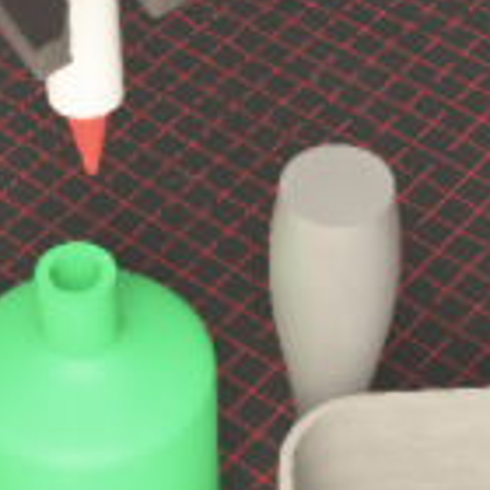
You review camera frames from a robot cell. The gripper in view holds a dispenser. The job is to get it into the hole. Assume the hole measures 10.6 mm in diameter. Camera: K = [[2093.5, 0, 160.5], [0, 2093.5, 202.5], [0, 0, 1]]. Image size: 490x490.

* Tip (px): (92, 170)
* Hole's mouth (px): (75, 272)
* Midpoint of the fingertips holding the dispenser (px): (87, 6)
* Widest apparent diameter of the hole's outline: 53 px
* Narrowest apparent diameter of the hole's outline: 40 px
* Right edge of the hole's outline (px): (102, 270)
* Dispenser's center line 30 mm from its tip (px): (82, 41)
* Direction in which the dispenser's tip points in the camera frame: [0.04, 0.77, 0.63]
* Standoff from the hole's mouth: 27 mm
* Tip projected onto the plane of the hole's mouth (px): (100, 263)
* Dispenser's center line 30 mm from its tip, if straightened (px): (81, 55)
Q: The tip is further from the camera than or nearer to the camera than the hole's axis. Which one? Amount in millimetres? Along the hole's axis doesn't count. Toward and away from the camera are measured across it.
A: Further, 2 mm
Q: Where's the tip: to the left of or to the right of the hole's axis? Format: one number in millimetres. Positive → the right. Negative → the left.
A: +5
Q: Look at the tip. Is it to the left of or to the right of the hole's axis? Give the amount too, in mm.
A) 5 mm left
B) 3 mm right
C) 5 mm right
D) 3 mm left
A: C
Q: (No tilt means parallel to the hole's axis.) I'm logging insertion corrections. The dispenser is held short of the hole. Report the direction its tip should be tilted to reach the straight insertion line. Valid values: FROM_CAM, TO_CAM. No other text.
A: FROM_CAM
